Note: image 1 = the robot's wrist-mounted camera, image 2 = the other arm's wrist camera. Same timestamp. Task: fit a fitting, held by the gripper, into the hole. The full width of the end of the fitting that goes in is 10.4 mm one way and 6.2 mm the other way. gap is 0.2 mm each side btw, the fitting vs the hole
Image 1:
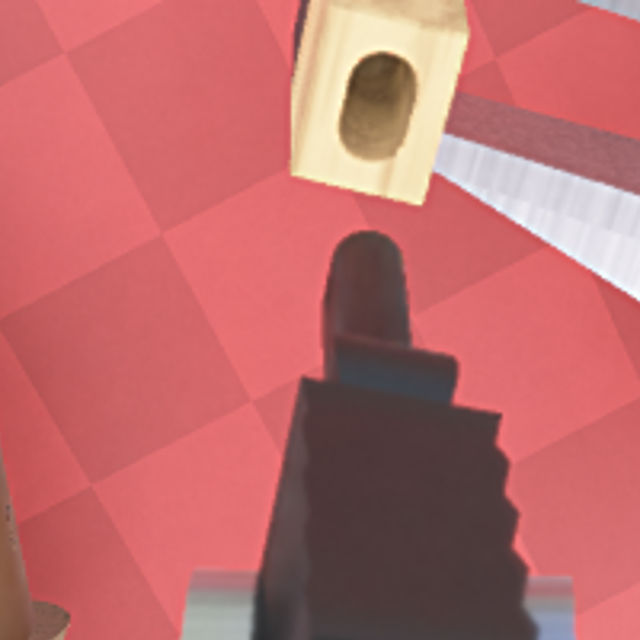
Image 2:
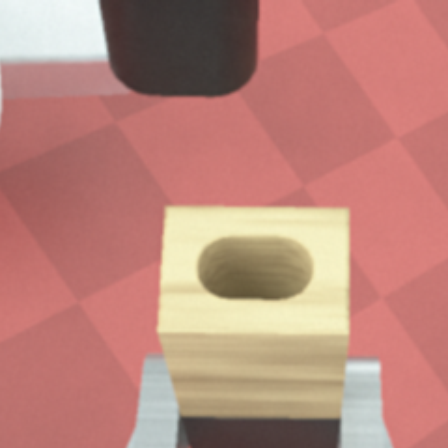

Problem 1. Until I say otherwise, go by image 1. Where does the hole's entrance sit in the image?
[377, 108]
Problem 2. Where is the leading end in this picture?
[362, 284]
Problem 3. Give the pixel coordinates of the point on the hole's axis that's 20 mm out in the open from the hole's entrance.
[383, 205]
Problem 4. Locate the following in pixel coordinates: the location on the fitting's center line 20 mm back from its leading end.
[370, 401]
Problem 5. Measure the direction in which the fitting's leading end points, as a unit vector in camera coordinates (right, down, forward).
[-0.08, -0.64, 0.76]
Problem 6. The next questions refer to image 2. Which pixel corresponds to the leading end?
[183, 61]
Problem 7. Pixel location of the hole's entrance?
[255, 266]
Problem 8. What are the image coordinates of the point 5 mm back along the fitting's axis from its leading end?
[179, 11]
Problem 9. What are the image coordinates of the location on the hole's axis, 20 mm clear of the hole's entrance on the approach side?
[245, 137]
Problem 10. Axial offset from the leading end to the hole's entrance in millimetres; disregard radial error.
27.2 mm
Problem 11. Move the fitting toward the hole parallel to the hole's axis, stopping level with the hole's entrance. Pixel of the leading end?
[212, 255]
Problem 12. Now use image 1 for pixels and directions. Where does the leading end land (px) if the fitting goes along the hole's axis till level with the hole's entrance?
[356, 145]
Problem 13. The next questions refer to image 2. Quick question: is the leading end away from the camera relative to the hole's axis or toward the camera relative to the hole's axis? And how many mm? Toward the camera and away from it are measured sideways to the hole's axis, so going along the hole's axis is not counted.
away, 1.6 mm
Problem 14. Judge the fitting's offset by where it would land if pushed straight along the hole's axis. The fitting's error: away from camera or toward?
Away from the camera.
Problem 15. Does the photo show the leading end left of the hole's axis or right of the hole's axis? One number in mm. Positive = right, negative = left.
-3.9
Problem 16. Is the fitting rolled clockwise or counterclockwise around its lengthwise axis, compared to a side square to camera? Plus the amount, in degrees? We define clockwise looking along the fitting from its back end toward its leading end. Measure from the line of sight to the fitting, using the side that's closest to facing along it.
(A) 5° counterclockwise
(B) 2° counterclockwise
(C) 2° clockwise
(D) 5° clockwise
D
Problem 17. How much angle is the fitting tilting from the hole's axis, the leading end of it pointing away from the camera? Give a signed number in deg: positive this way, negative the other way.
0
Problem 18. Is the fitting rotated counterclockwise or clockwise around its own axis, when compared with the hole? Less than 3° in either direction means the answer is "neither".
neither
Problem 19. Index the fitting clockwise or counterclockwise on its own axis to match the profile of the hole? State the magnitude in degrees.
clockwise, 1°
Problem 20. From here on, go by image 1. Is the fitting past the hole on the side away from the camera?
Yes
